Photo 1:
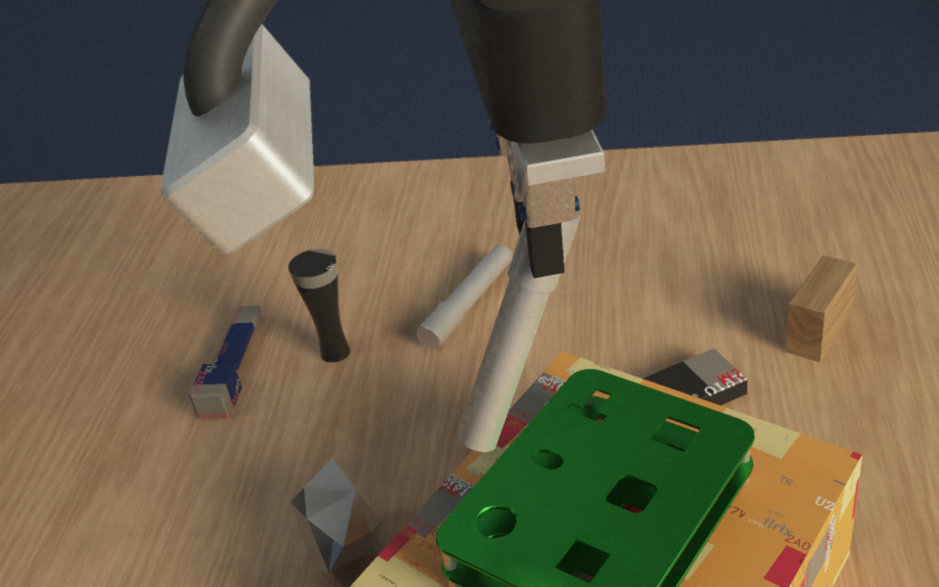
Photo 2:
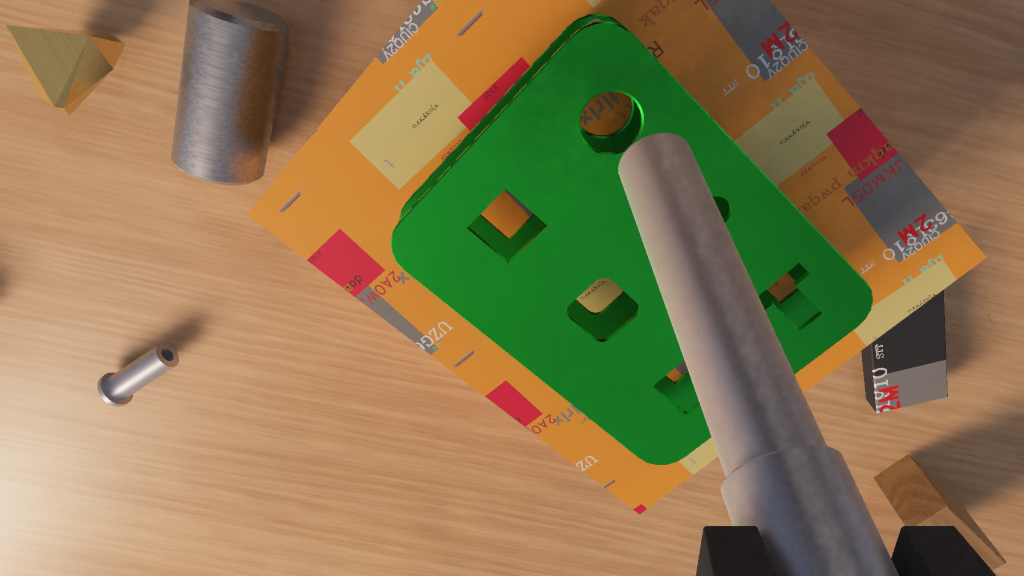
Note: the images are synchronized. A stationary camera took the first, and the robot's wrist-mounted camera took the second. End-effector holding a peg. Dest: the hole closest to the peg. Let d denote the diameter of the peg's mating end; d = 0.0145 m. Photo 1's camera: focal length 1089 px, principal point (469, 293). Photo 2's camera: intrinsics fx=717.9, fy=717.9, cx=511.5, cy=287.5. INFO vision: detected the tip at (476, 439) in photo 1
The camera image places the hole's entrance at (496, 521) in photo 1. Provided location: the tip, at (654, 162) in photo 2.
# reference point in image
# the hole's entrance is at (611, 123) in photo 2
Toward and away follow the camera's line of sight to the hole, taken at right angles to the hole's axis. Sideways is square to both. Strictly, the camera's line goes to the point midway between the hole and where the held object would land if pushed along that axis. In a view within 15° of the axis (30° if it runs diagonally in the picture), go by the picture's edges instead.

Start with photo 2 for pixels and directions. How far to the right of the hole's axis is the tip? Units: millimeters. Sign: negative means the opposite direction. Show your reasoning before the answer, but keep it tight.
Tip at (654, 162), hole at (611, 123)
Gap along the axis ≈ 40.7 mm
Pushed straight in, it lands at (625, 114)
Its miss has a component of 16.5 px right
Scale that way ≈ 4.17 px/mm
Offset = 16.5 / 4.17 = 4.0 mm
Answer: 4.0
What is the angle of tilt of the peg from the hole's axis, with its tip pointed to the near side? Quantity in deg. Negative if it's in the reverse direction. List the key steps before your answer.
If it were straight, the peg would be seen about 20° from end-on
It's seen about 46° from end-on
Its back end leans 46 - 20 = 26° to the far side, so its tip points to the near side
Answer: 26
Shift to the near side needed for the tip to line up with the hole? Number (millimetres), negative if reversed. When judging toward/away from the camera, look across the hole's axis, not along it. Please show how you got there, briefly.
Photo 2: tip at (654, 162), hole at (611, 123)
Photo 1: tip at (476, 439), hole at (496, 521)
Let g be the gap along the axis, d the offset away from photo 2's camera, and s the offset to the right in photo 2
s ≈ 4.0 mm
In photo 2 it looks 10.8 mm out along the axis: 0.27 g + 0.96 d - 0.04 s = 10.8
In photo 1 it looks 29.4 mm out along the axis: 0.66 g + 0.42 d + 0.62 s = 29.4
Solving: g = 40.8 mm, d = -0.1 mm
Answer: -0.1
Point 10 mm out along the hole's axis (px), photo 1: (493, 503)
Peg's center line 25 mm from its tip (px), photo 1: (496, 381)
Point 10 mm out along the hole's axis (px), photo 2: (616, 133)
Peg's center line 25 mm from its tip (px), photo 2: (693, 257)
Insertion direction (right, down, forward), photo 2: [0.00, -0.45, 0.89]
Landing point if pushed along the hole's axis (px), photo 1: (489, 515)
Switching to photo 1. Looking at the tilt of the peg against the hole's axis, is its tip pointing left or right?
Left
